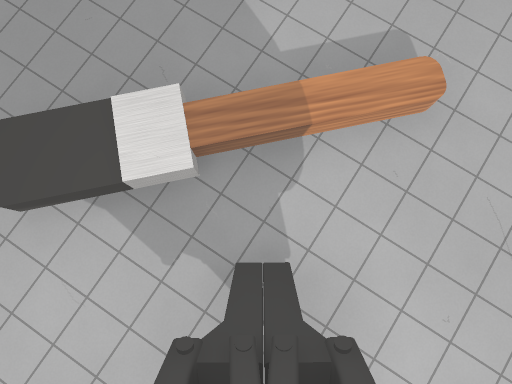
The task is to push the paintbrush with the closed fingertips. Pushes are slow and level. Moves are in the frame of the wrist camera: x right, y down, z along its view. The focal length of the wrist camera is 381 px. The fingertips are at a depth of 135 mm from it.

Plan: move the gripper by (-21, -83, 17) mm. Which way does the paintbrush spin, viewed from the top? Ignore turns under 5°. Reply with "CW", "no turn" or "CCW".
CCW

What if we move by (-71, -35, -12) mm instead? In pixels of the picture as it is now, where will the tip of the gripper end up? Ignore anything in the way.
(43, 184)
